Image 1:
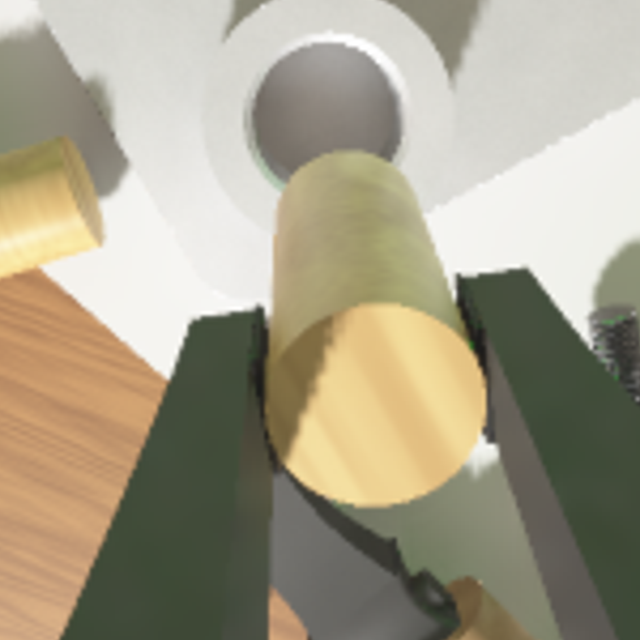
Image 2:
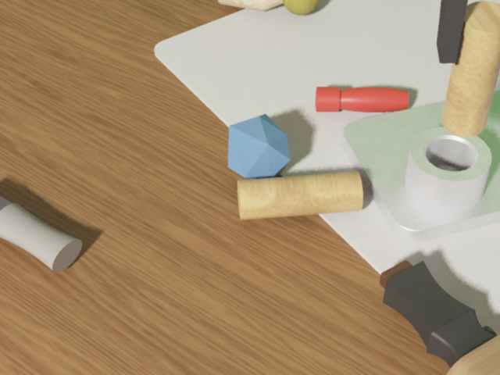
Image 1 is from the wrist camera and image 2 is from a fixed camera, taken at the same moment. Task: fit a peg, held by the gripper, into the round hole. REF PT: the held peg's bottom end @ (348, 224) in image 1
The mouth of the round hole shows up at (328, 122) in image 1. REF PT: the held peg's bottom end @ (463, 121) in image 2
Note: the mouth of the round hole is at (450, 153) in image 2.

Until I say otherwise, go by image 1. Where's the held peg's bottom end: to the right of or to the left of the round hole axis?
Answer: right
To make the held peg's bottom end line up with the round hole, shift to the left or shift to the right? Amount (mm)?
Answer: left, 2 mm
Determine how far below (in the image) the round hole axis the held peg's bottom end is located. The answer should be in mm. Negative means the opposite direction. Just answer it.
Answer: 11
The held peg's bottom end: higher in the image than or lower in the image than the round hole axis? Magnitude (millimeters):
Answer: lower, 11 mm
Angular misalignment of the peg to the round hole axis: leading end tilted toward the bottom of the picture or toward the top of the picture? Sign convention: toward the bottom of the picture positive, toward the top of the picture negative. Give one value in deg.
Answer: -5
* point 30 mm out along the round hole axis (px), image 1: (337, 145)
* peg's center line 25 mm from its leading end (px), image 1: (356, 281)
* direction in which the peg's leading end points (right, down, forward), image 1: [-0.04, -0.43, 0.90]
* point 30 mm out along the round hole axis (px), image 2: (460, 106)
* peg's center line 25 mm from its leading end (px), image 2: (472, 82)
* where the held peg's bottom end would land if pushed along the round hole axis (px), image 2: (453, 167)
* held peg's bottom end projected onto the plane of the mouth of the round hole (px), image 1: (338, 190)
